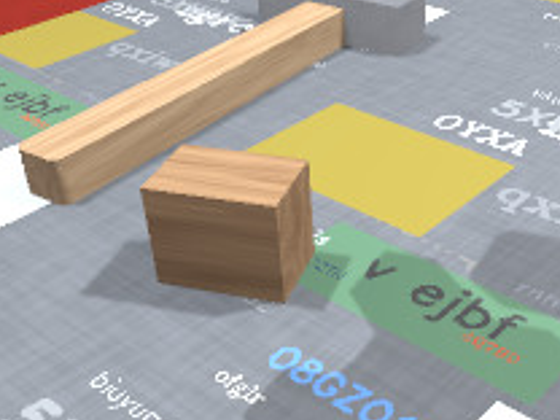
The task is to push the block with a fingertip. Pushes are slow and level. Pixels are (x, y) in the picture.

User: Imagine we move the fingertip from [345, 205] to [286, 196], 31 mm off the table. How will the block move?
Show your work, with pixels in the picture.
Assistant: In the picture, it goes mostly left.
The center of mass is at [232, 222]. Projected to the push's height, it's at [228, 191].
The push's line passes through the center of mass.
Pushing left, through the center of mass, slides it with almost no turn.
Answer: It slides along with almost no turn.
